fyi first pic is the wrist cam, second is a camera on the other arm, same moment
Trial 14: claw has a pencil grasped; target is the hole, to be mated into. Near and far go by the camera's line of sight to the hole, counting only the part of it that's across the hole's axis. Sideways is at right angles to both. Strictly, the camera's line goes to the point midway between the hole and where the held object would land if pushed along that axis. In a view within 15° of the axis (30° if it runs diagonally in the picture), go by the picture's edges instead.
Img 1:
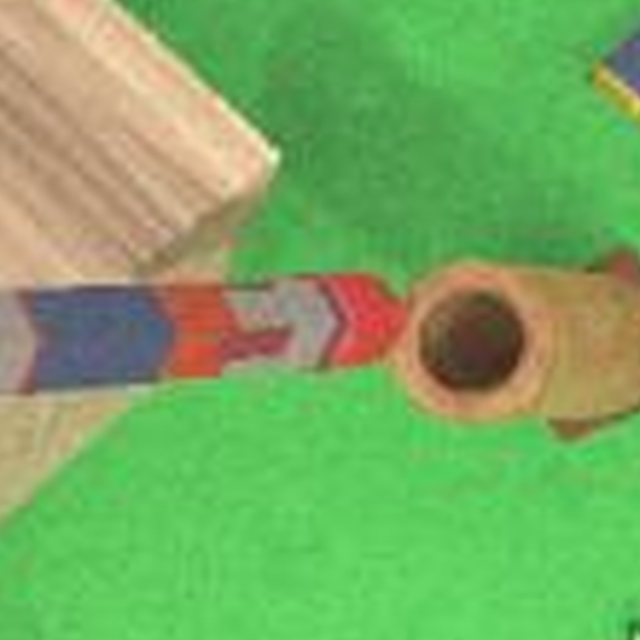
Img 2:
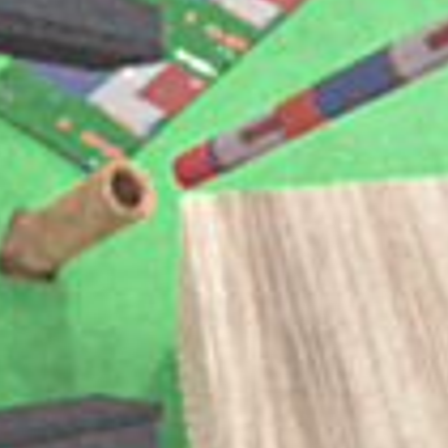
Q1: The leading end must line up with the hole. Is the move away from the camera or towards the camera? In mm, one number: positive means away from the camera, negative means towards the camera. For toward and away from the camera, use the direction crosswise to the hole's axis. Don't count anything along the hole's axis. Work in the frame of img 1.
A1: -3.7
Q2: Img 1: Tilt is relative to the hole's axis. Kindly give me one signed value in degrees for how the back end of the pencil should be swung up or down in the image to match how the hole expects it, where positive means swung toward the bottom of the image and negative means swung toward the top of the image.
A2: -3°
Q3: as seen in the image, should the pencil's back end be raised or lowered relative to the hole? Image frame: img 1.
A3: it should be raised.
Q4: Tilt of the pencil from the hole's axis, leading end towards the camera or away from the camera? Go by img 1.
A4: towards
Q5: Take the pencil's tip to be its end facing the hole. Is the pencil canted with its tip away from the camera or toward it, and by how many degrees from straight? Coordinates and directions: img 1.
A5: Tip toward the camera, 3°
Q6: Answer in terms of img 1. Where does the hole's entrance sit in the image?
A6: (465, 341)
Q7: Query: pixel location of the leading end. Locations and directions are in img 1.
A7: (361, 319)
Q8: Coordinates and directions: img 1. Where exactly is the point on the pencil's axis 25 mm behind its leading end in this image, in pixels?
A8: (240, 327)
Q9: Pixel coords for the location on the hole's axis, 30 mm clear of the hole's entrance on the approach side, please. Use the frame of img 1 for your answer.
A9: (354, 338)
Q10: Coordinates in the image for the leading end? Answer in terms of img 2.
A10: (181, 173)
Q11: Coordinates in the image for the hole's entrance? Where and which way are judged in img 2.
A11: (129, 188)
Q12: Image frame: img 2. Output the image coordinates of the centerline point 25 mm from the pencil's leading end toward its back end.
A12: (256, 135)
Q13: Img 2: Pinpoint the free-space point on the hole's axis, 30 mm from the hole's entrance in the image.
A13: (205, 142)
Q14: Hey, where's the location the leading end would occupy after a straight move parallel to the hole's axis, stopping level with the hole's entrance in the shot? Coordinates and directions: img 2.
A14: (132, 203)
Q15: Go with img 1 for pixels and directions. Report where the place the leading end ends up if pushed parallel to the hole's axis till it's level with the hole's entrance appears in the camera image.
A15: (433, 323)
